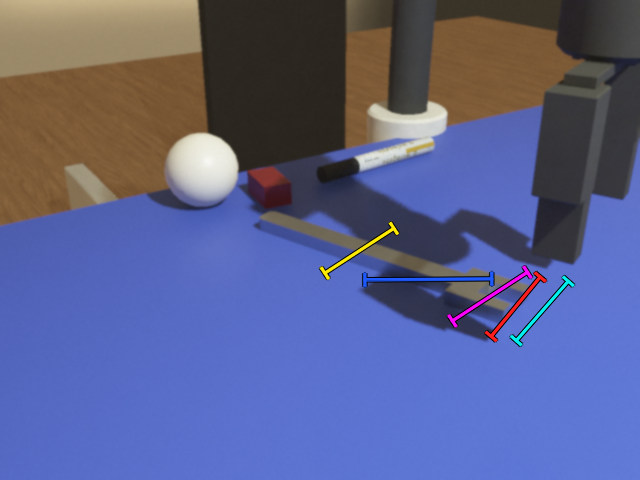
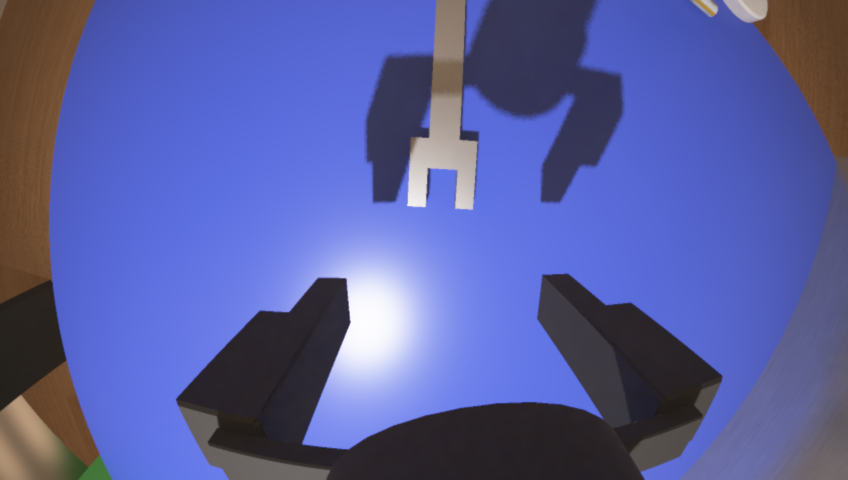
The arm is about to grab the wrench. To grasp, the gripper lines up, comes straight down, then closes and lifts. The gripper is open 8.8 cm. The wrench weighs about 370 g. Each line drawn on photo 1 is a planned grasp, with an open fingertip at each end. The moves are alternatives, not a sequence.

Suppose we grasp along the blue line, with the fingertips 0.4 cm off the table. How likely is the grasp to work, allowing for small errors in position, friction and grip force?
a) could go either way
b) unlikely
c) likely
b

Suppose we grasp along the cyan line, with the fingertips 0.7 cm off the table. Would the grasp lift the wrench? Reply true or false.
false
